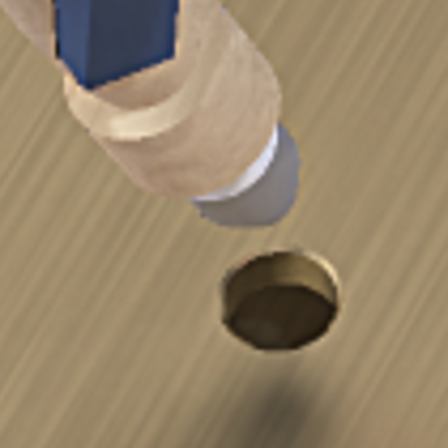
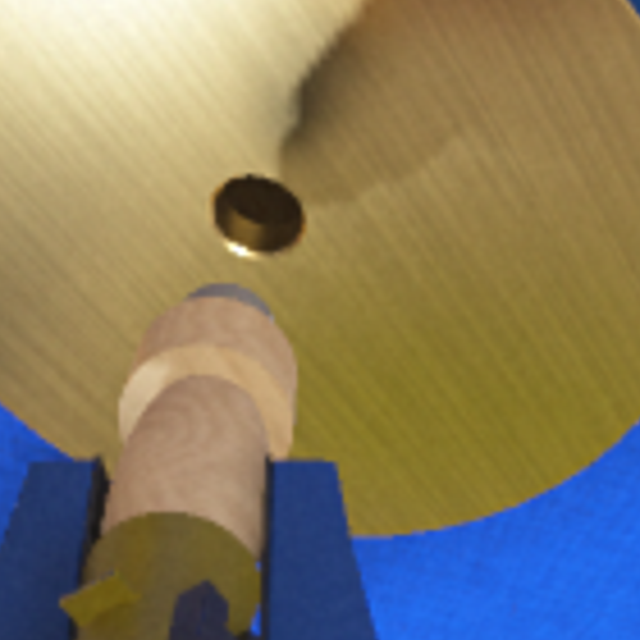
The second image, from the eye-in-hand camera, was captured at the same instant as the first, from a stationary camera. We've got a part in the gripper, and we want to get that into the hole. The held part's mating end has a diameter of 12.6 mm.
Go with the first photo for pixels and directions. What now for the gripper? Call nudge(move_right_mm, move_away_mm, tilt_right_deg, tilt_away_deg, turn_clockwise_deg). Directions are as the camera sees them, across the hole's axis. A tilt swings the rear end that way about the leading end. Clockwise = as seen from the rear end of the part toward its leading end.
nudge(0.1, 0.1, 19, 0, 0)
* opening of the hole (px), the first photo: [279, 298]
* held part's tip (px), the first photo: [264, 197]
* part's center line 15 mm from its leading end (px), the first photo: [207, 129]
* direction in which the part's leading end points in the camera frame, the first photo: [0.37, 0.37, 0.85]
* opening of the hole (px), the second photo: [256, 218]
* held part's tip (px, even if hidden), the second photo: [228, 314]
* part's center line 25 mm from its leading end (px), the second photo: [210, 403]
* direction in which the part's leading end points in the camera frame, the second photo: [0.00, -0.55, 0.83]
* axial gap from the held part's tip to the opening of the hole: 20.7 mm
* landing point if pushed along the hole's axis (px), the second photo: [256, 217]
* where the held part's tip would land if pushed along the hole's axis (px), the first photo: [279, 298]
